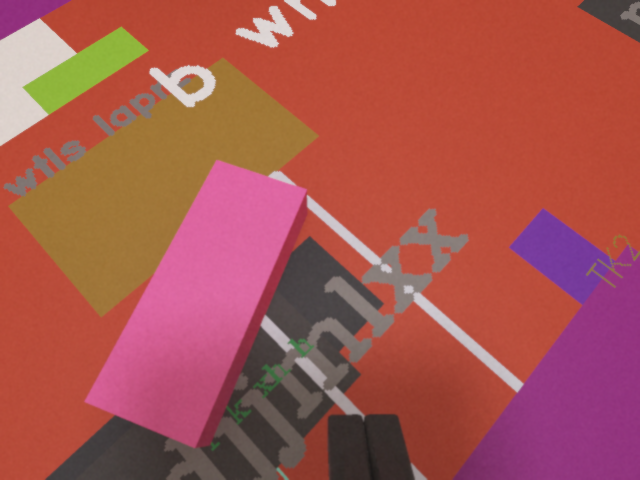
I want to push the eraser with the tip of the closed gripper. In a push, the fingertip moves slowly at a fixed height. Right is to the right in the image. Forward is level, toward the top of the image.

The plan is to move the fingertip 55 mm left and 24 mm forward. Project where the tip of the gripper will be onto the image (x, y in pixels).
(111, 311)

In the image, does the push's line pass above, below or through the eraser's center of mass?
Below it

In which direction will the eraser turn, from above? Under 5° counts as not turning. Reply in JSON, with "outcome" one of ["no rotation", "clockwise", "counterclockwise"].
{"outcome": "clockwise"}

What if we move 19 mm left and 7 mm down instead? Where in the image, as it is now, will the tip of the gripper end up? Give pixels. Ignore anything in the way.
(272, 428)

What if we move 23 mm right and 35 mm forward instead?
(453, 267)
